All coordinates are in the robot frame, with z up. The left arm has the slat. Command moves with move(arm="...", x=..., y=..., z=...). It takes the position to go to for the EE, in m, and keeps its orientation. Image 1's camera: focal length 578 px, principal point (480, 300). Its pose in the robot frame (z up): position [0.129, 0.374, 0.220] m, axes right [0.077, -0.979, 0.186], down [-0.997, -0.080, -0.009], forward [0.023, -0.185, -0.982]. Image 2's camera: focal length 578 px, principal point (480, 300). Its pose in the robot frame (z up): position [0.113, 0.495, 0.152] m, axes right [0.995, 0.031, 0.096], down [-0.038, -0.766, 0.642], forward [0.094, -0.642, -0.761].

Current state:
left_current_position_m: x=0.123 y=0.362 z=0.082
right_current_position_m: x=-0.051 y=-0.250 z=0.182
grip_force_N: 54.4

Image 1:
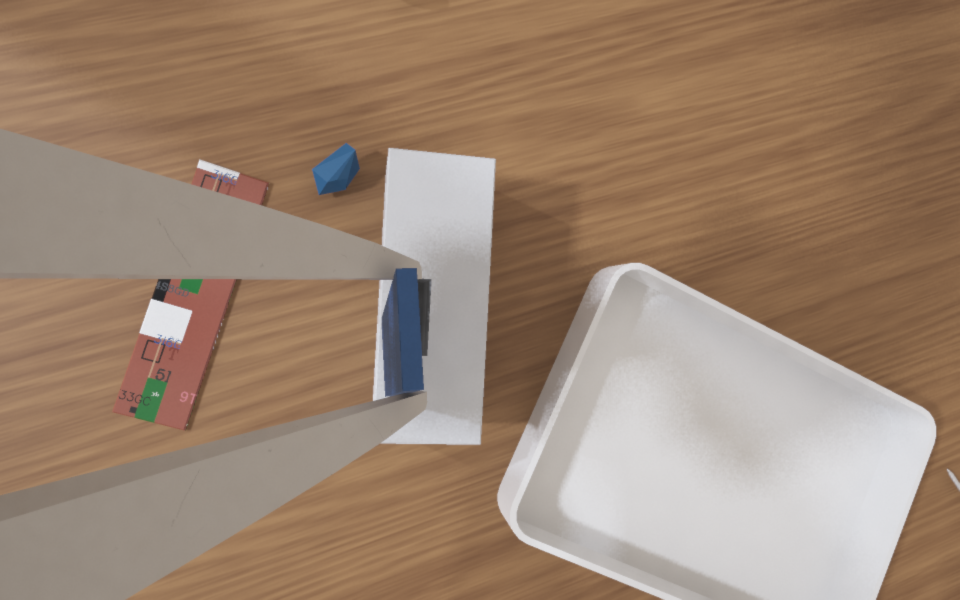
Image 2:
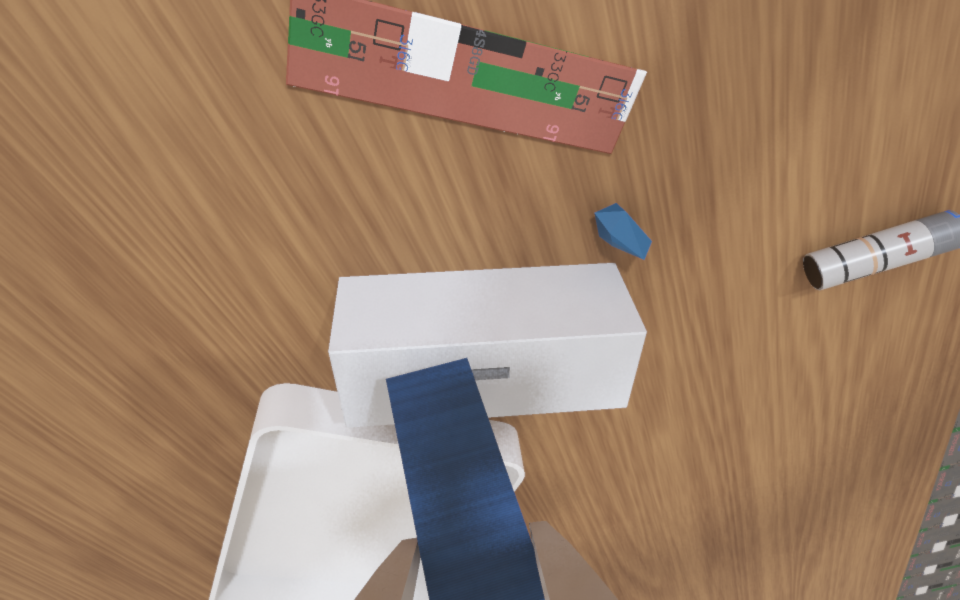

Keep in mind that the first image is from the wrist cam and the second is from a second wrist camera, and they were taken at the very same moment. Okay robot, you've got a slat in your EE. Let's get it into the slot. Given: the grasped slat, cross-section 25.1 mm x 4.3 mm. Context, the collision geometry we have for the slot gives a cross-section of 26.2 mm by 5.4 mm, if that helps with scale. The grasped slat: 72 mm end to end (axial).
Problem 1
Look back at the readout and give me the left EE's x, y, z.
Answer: x=0.123 y=0.362 z=0.082
